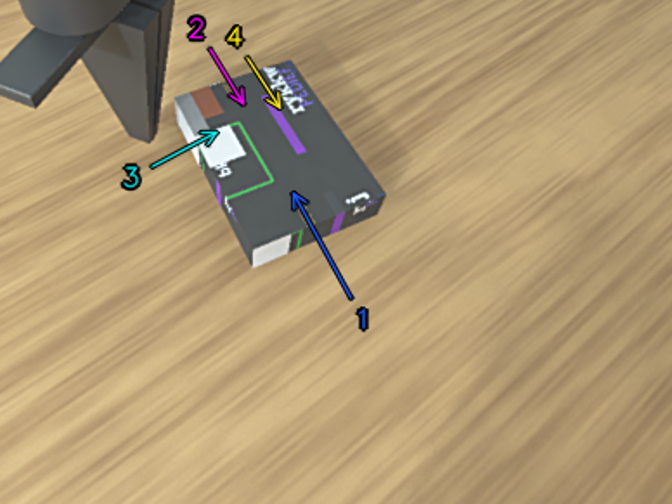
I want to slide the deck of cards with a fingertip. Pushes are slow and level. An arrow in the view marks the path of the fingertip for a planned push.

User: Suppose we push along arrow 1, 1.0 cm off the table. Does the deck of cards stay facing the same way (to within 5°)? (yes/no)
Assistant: yes
